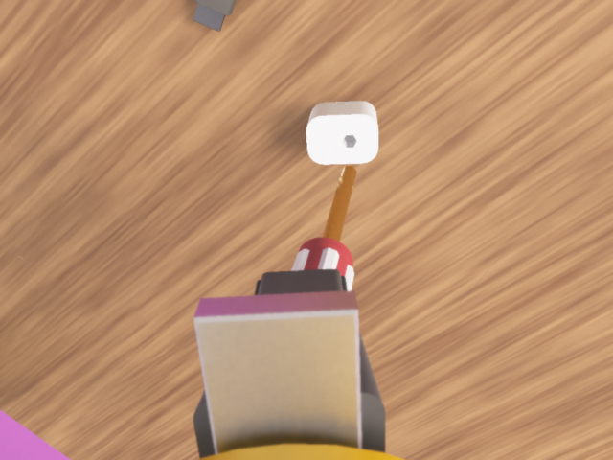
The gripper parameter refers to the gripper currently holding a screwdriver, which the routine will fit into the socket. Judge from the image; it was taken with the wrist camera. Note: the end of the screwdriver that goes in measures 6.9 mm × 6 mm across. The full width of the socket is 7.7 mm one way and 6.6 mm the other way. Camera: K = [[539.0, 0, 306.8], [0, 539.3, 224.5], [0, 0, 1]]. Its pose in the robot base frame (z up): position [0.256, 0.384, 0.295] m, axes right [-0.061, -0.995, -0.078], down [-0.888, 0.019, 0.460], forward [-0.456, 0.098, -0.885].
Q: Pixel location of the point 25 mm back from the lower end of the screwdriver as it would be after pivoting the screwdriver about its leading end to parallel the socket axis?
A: (349, 193)
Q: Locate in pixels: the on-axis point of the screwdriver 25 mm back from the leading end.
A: (341, 199)
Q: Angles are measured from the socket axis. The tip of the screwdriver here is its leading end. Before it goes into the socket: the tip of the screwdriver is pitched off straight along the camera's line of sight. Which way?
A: Toward the lens
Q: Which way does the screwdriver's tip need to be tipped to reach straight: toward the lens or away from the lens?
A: Away from the lens, by 8°.
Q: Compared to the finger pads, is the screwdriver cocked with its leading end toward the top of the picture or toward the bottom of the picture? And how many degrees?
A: 12° up
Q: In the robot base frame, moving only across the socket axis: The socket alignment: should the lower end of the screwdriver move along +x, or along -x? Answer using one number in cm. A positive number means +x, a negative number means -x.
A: +0.40
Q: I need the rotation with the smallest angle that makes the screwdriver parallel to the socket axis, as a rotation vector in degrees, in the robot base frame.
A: [7, 7, 0]
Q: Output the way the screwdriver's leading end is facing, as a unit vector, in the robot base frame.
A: [0.13, -0.13, -0.98]
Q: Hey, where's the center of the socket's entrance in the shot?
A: (349, 141)
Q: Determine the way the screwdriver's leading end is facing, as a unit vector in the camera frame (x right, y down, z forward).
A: [0.20, -0.57, 0.80]
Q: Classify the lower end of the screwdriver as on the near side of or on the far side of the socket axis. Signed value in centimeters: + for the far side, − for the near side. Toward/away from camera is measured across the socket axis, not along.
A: +0.40
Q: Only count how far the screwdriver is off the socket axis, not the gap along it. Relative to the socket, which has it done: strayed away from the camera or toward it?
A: away
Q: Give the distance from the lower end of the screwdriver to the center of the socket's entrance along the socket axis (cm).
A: 3.04
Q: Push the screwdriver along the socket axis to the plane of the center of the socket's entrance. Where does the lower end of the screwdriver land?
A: (350, 148)
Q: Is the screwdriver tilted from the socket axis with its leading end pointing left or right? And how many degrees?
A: 7° right
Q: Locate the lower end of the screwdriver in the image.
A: (349, 170)
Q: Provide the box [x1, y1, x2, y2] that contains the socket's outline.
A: [342, 134, 356, 147]
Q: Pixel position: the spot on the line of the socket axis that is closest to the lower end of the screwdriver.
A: (349, 162)
